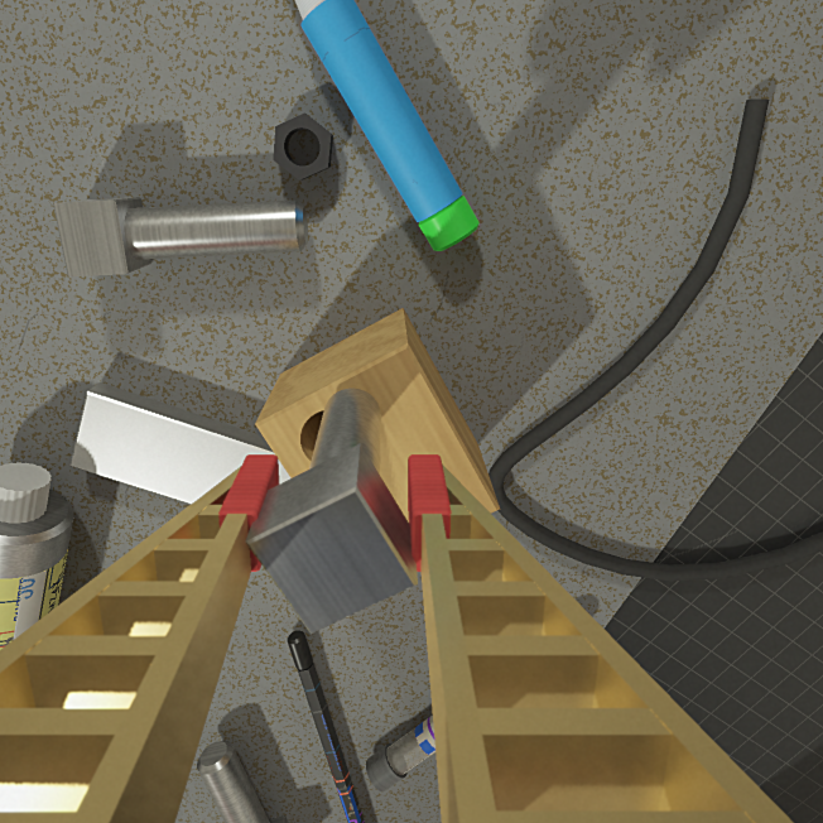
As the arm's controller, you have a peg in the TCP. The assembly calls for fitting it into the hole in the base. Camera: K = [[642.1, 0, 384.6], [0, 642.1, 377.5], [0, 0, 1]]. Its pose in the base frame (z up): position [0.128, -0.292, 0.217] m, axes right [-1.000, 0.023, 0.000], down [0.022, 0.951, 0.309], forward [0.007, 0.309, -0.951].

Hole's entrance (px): (333, 440)
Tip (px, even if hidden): (352, 412)
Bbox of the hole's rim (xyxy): [300, 409, 366, 469]
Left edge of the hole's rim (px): (300, 434)
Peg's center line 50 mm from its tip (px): (340, 507)
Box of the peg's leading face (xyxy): [332, 393, 373, 431]
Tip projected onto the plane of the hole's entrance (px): (353, 410)
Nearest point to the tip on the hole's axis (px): (332, 442)
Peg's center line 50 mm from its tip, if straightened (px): (340, 507)
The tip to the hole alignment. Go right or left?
Left
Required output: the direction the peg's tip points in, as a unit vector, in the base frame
[0.00, 0.00, -1.00]
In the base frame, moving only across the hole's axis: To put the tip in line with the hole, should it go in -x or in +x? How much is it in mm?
+x, 5.7 mm
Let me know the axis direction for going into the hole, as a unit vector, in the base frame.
[0.00, 0.00, -1.00]
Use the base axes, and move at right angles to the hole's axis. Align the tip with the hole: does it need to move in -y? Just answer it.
No
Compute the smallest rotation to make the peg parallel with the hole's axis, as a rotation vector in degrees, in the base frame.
[0, 0, 0]
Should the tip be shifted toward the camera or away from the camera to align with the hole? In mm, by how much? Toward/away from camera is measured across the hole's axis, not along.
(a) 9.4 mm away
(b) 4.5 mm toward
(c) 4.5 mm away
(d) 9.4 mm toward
a
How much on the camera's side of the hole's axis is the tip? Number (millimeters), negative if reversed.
9.4
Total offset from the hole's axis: 10.2 mm
